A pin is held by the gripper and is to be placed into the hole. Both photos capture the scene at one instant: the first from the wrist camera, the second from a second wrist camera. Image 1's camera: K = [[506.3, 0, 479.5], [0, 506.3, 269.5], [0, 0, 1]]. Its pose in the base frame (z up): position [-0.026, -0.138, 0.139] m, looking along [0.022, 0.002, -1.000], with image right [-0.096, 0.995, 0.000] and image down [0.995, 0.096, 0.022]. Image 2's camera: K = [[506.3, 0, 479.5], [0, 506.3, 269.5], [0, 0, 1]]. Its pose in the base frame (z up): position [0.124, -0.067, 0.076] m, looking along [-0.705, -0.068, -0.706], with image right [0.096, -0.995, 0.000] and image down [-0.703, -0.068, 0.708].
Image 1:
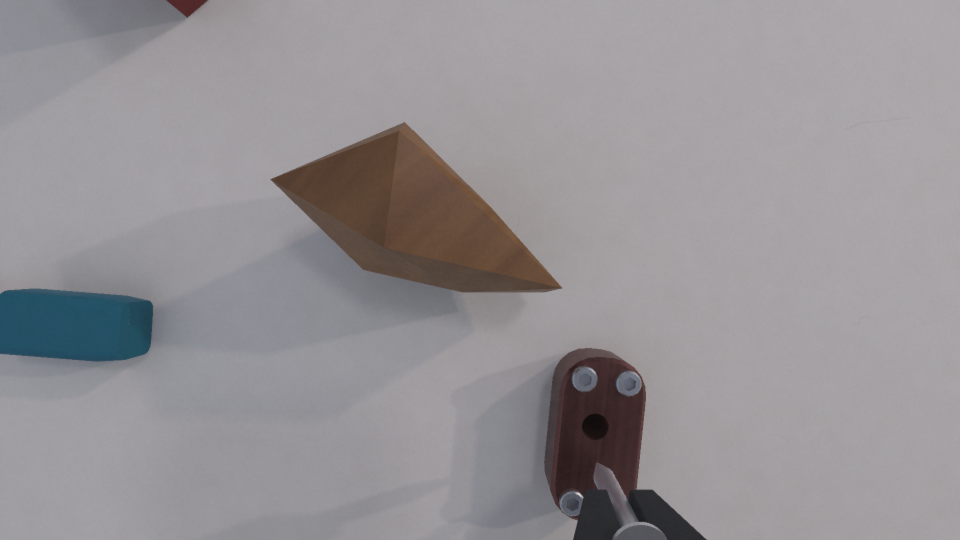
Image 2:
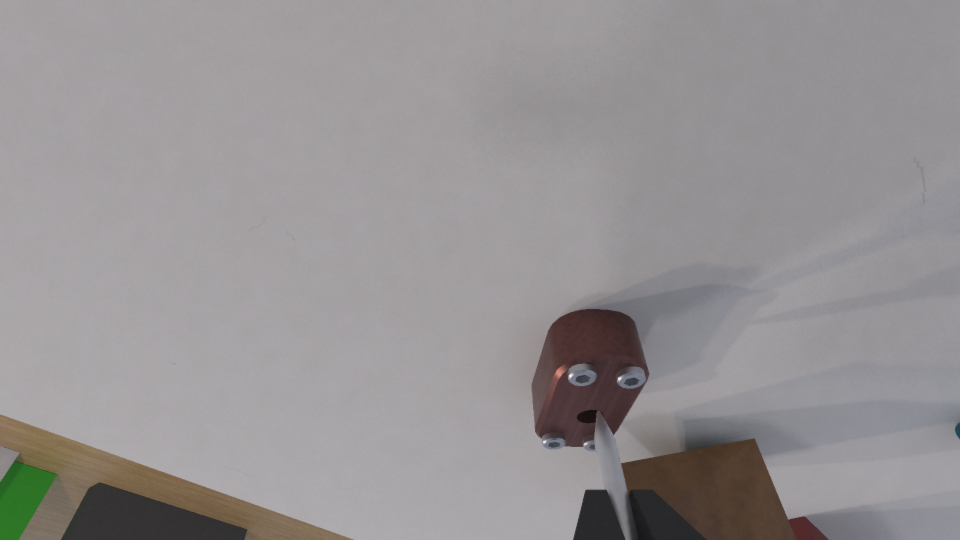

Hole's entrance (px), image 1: [595, 426]
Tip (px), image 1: [597, 463]
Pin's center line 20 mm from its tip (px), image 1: [617, 506]
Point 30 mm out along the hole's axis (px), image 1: [631, 479]
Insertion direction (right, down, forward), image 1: [0.00, -0.02, 1.00]
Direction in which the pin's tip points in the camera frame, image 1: [0.02, -0.05, 1.00]
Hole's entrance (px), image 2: [590, 416]
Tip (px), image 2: [598, 411]
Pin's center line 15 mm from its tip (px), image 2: [612, 475]
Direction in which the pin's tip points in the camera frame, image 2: [-0.02, -0.69, 0.72]
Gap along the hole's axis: 3.2 mm
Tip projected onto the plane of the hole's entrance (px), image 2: [596, 399]
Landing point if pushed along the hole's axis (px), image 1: [594, 458]

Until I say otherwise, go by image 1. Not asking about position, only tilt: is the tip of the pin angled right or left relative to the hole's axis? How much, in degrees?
1° right

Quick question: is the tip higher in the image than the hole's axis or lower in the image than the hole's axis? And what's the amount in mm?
8.0 mm lower

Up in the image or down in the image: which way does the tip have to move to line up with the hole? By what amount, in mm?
8.0 mm up

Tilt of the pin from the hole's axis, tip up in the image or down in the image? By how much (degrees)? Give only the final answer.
2° up
